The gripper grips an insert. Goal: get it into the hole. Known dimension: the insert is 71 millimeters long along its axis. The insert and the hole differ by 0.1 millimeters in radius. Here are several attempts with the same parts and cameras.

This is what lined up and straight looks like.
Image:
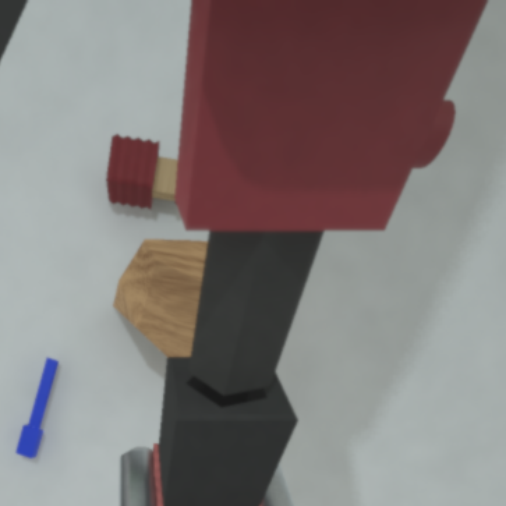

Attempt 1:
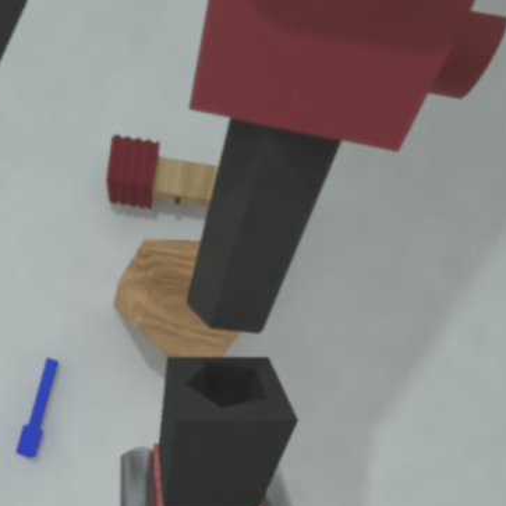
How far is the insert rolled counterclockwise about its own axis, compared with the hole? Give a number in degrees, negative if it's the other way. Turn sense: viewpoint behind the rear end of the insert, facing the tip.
-16
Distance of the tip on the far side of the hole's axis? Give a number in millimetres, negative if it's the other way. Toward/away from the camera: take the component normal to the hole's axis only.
3
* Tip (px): [227, 314]
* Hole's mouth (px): [227, 383]

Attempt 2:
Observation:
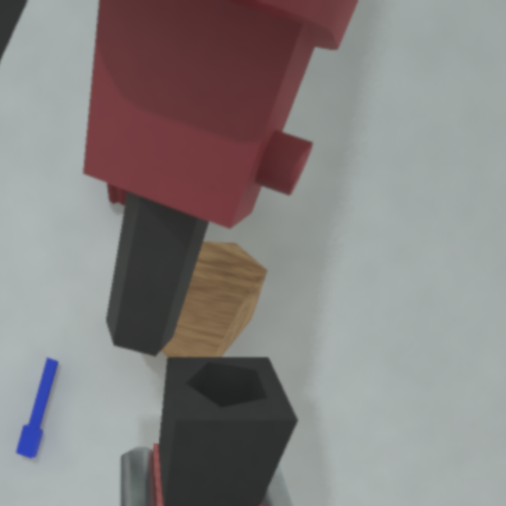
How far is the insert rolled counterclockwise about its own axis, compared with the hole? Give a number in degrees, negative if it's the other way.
-25
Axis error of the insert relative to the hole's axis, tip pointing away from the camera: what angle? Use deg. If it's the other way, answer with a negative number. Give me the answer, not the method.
-2
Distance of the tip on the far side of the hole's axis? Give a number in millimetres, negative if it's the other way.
7
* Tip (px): [137, 337]
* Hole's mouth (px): [227, 383]

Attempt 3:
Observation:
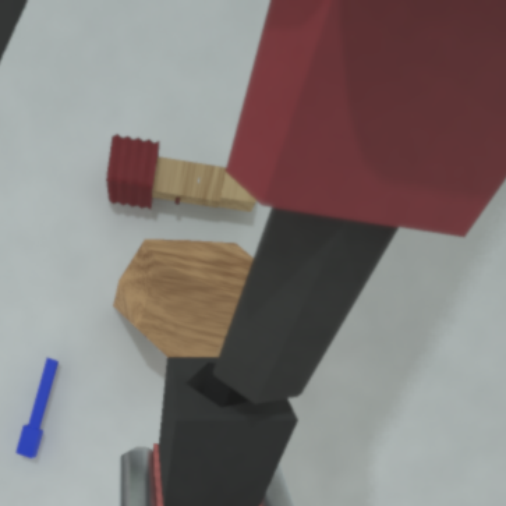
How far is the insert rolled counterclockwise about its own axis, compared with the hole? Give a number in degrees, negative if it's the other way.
4
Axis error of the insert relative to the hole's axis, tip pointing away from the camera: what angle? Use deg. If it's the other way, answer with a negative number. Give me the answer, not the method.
-3
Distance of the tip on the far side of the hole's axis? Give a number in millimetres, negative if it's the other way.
-3
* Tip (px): [255, 379]
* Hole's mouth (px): [227, 383]

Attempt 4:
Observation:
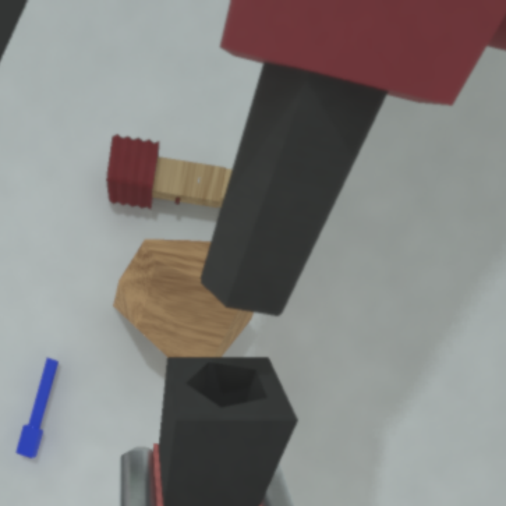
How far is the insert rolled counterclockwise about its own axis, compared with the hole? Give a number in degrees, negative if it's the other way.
-17
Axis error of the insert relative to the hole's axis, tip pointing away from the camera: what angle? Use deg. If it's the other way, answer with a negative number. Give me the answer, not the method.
-3
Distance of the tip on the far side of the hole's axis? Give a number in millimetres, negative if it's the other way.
2
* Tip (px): [243, 295]
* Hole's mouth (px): [227, 383]

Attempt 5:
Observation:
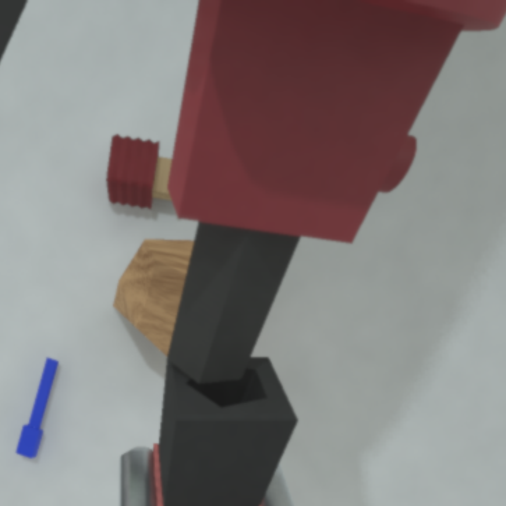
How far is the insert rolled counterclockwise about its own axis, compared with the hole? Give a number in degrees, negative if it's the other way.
1
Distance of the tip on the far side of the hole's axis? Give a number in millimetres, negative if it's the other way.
2
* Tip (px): [205, 363]
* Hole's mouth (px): [227, 383]

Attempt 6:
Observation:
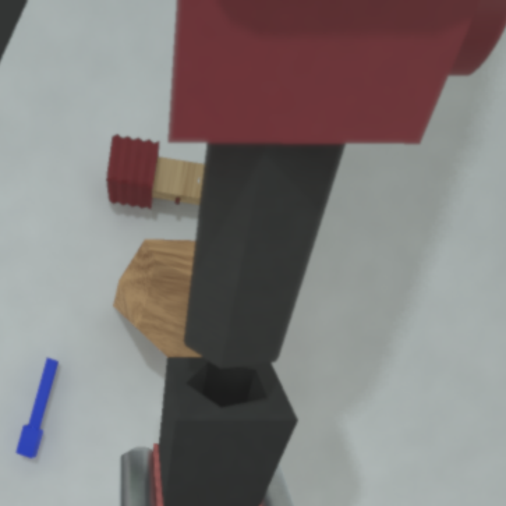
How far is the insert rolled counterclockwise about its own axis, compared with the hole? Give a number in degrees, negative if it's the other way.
-6
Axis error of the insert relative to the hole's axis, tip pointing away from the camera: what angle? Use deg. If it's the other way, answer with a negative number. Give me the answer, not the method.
-3
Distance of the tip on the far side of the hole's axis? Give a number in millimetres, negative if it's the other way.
-4
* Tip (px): [231, 347]
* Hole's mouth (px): [227, 383]

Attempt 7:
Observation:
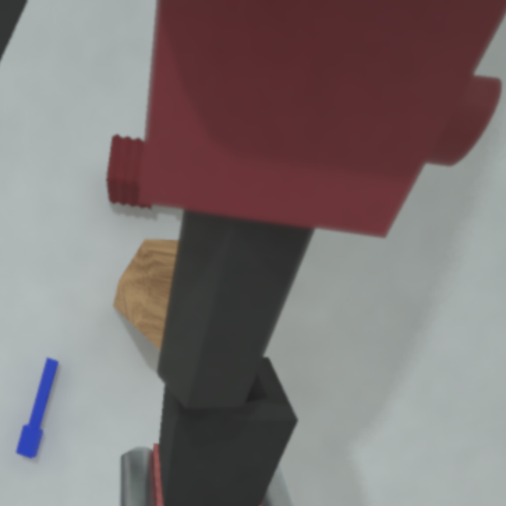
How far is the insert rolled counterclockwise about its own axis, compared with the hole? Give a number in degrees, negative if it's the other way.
-9
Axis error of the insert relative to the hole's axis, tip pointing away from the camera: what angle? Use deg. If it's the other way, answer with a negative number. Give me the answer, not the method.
1
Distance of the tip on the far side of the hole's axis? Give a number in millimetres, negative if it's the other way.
-7
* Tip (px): [203, 384]
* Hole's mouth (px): [227, 383]
